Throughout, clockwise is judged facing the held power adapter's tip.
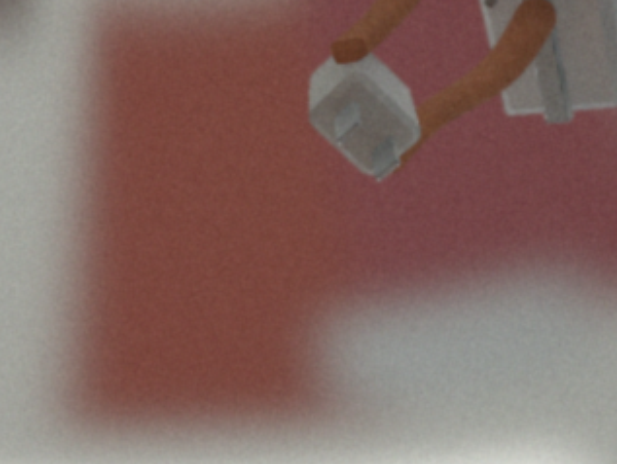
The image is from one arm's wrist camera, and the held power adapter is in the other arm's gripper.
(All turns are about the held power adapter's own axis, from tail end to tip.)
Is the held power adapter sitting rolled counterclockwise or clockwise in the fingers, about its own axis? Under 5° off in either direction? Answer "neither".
Counterclockwise

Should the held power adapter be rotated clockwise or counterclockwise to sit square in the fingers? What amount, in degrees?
27° clockwise
